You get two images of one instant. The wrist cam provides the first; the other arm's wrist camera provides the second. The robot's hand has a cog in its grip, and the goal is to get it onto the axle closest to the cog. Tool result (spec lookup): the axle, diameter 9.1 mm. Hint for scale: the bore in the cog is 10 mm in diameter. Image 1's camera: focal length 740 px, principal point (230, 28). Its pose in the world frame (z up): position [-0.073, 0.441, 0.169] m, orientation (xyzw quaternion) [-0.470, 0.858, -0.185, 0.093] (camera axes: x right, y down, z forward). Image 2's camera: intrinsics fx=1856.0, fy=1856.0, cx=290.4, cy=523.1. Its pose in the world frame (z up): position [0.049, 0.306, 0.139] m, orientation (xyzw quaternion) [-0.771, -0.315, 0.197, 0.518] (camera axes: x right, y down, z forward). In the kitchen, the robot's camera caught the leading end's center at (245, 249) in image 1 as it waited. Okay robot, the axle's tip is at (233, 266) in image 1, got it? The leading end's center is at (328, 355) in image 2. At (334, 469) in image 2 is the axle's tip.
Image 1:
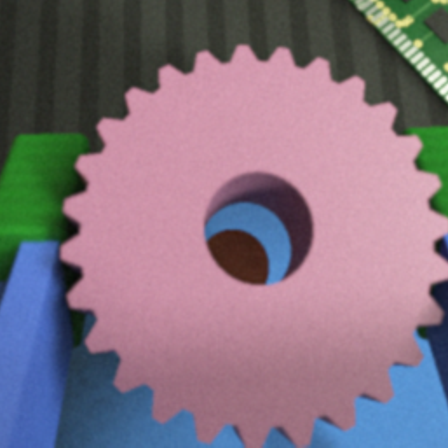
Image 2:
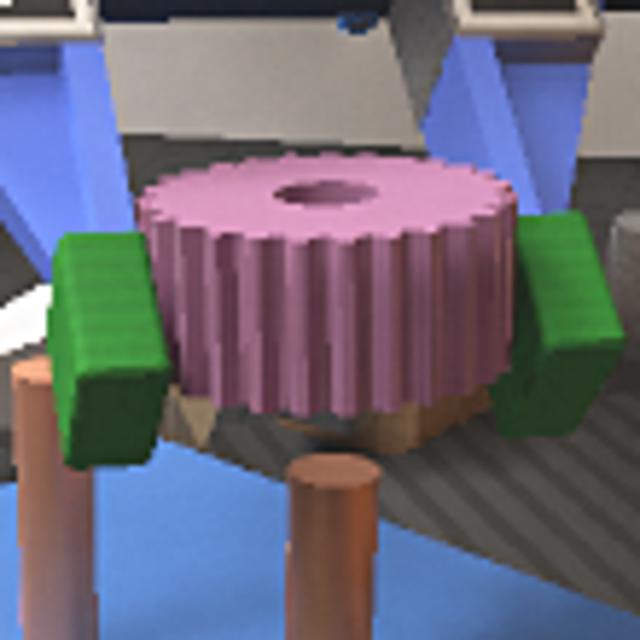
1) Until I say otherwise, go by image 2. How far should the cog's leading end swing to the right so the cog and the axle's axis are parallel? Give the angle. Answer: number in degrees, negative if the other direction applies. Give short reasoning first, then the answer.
Leading end at (328, 355)
10 mm back along its center line: (327, 253)
If it were straight, that would be at (332, 253)
The difference has a component of 4.9 px to the left
At about 10.62 px/mm, that's 4.9 / 10.62 = 0.5 mm
Its top leans asin(0.5 / 10) = 3° that way, so its leading end points to the right
So: -3
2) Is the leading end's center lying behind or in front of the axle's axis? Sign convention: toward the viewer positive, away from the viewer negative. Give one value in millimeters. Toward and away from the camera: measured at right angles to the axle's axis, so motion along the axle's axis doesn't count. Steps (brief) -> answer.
Leading end at (328, 355), axle at (334, 469)
Gap along the axis ≈ 12.1 mm
Pushed straight on, it lands at (324, 472)
Its miss has a component of 2.9 px toward the viewer
Scale that way ≈ 3.64 px/mm
Offset = 2.9 / 3.64 = 0.8 mm
So: 0.8
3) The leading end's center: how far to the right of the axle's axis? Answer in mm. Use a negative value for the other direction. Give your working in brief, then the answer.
Leading end at (328, 355), axle at (334, 469)
Gap along the axis ≈ 12.1 mm
Pushed straight on, it lands at (324, 472)
Its miss has a component of 9.2 px to the left
Scale that way ≈ 10.11 px/mm
Offset = 9.2 / 10.11 = 0.9 mm
So: -0.9
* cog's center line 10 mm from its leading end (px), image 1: (253, 236)
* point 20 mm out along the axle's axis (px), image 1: (236, 244)
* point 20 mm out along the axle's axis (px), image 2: (341, 273)
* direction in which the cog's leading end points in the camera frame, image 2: [0.02, 0.92, 0.39]
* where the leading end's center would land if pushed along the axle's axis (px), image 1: (241, 262)
